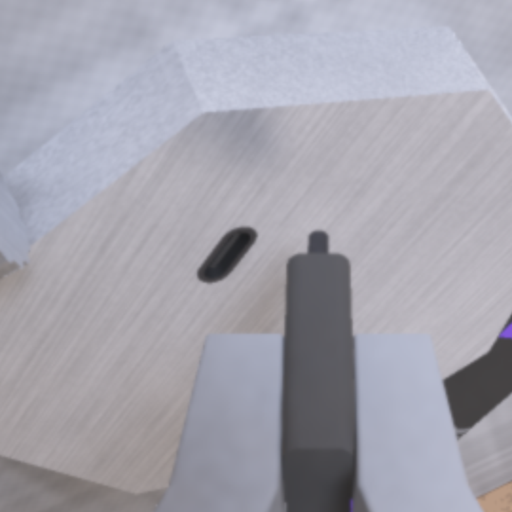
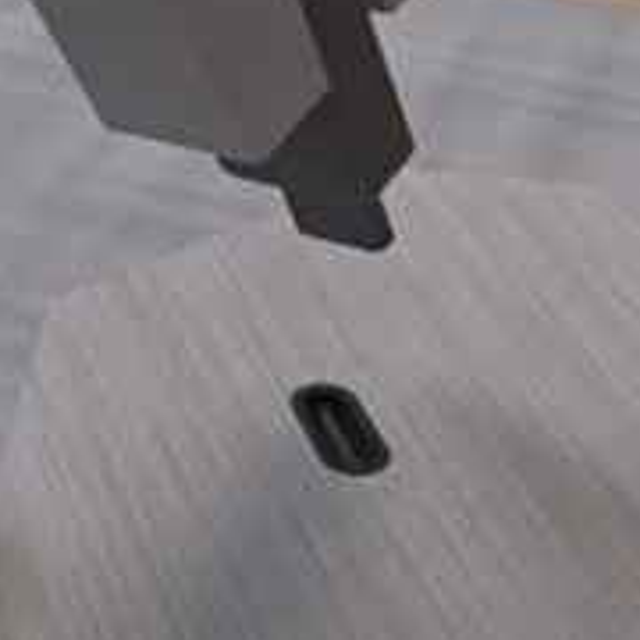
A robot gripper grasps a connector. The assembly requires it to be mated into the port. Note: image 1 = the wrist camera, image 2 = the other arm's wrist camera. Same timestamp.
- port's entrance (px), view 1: (226, 255)
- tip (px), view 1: (318, 255)
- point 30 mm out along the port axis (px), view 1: (308, 457)
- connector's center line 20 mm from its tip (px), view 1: (318, 382)
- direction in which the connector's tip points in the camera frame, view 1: [0.00, -0.74, 0.67]
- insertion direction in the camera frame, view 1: [-0.35, -0.81, 0.47]
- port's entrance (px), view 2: (339, 428)
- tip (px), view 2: (346, 234)
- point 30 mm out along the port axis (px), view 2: (379, 28)
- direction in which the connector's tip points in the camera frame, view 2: [0.28, 0.79, 0.54]
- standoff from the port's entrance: 9 mm
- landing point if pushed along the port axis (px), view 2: (336, 336)
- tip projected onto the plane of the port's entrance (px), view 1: (294, 202)

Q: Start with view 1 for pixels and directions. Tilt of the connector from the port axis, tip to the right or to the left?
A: right

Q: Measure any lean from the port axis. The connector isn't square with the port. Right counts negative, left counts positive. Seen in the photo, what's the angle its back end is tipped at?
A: 17°

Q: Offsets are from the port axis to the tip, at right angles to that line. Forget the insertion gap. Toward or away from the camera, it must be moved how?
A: Away from the camera

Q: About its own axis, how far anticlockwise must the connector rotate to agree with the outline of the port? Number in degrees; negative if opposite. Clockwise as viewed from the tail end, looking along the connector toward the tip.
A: -34

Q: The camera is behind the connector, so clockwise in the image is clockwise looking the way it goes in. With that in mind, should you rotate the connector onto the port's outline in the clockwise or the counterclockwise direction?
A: Rotate it in the clockwise direction.

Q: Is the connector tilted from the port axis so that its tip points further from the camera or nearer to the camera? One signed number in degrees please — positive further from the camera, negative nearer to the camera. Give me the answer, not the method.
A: 16

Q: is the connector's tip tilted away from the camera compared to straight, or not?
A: yes

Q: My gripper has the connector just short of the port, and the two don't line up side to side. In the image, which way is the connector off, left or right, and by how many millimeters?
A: Right, 10 mm

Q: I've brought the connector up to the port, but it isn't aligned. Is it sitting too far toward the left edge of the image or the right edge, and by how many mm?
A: The right edge, 10 mm

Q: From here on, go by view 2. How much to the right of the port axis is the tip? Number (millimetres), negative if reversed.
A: -1
